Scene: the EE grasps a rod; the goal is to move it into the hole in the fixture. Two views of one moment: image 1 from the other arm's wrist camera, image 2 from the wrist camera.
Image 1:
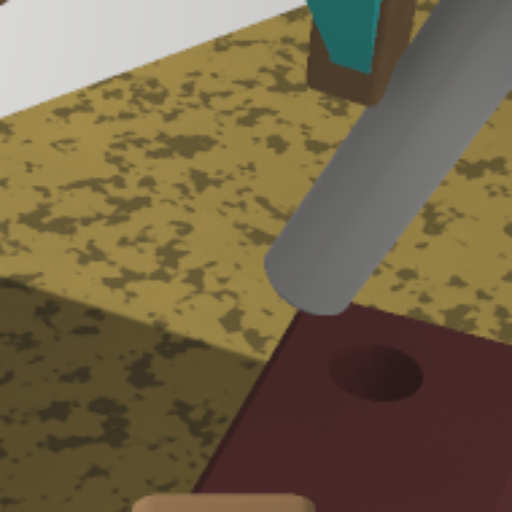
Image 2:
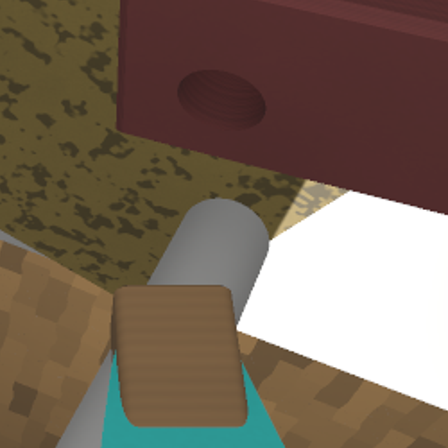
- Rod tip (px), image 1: (302, 286)
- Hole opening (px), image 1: (375, 371)
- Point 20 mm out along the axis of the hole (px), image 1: (398, 240)
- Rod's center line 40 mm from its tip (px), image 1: (487, 28)
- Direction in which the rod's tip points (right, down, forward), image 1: [-0.37, 0.65, 0.67]
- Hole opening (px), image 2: (221, 101)
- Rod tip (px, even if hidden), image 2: (226, 233)
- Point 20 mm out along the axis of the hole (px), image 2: (180, 221)
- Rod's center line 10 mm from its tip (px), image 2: (206, 273)
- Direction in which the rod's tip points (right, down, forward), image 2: [0.39, -0.44, 0.81]
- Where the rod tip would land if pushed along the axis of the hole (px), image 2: (251, 154)
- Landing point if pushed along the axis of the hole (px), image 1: (290, 373)
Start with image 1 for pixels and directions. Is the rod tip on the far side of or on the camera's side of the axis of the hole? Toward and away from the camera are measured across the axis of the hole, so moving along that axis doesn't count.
Camera's side
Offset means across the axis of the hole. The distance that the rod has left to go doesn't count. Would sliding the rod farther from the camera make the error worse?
No
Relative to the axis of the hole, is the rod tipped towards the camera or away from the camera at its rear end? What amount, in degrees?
Towards, 1°
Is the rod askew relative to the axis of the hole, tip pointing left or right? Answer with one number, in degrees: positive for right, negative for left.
-23
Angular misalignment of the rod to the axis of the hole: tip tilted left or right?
Left
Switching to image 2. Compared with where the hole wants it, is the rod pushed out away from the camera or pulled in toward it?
Pushed out
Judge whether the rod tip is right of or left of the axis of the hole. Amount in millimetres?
Right, 6 mm
